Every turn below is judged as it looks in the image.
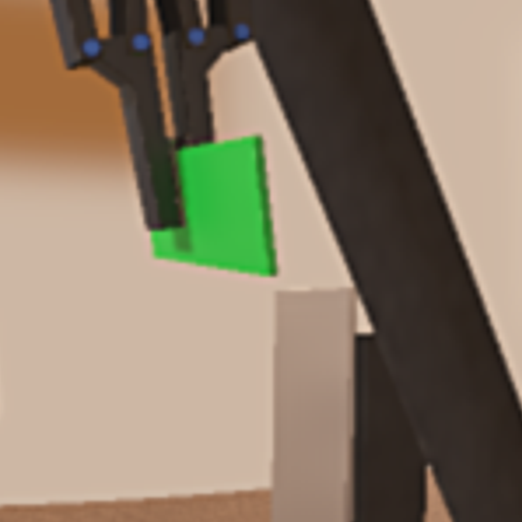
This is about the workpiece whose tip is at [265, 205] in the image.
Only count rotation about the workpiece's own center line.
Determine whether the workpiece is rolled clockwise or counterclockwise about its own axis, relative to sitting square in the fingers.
clockwise
